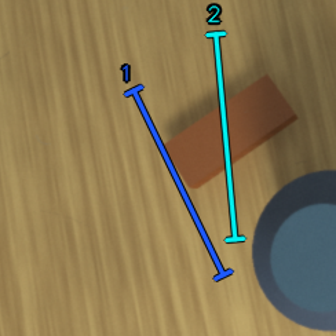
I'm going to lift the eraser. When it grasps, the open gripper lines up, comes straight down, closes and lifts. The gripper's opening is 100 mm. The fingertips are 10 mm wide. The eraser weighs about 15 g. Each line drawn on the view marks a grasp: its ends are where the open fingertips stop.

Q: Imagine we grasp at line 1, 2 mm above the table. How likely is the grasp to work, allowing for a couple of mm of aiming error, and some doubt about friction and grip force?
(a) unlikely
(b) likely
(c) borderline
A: a
